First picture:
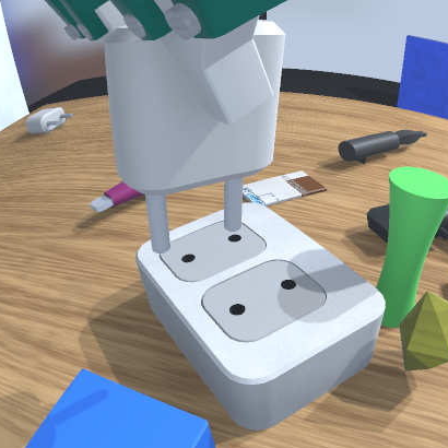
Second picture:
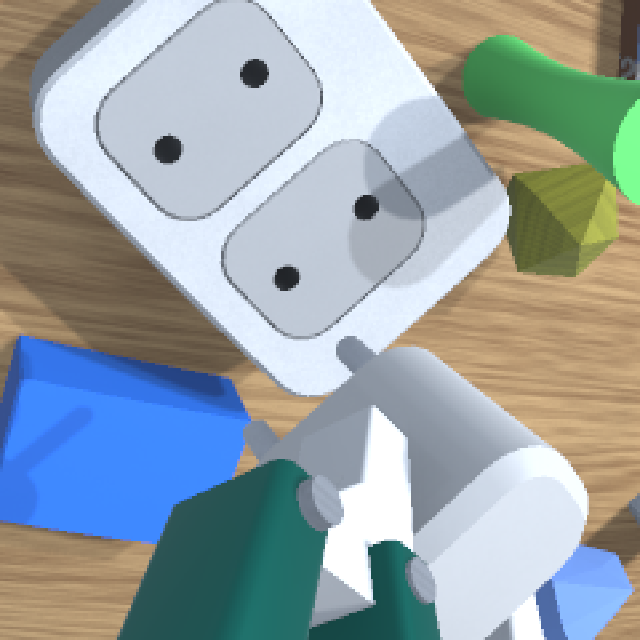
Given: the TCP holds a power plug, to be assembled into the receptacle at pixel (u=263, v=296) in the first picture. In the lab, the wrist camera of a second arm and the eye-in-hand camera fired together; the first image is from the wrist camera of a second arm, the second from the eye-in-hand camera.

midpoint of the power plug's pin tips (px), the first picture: [197, 238]
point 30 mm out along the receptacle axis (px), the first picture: [259, 213]
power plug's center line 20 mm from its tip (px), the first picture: [195, 162]
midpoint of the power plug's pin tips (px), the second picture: [300, 389]
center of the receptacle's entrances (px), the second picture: [326, 242]
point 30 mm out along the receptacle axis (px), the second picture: [389, 311]
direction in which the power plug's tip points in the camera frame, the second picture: [-0.42, -0.27, 0.86]
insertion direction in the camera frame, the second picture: [-0.34, -0.32, 0.88]
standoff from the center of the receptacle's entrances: 0.030 m
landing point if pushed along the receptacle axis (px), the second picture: [251, 309]
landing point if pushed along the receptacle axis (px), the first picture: [212, 321]

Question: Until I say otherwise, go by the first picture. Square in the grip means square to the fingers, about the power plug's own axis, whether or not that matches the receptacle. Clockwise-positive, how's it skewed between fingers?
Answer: +3°

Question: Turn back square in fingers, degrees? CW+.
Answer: -3°

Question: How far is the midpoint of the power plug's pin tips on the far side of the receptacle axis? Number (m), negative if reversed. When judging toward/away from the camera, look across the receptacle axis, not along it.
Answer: -0.008

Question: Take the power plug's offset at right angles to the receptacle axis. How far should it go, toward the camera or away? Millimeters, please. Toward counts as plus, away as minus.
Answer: -8 mm

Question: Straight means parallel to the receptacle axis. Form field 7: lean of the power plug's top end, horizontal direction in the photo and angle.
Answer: Right, 6°

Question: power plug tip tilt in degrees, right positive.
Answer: -6

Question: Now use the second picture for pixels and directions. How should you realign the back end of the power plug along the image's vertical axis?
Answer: Tilt it down
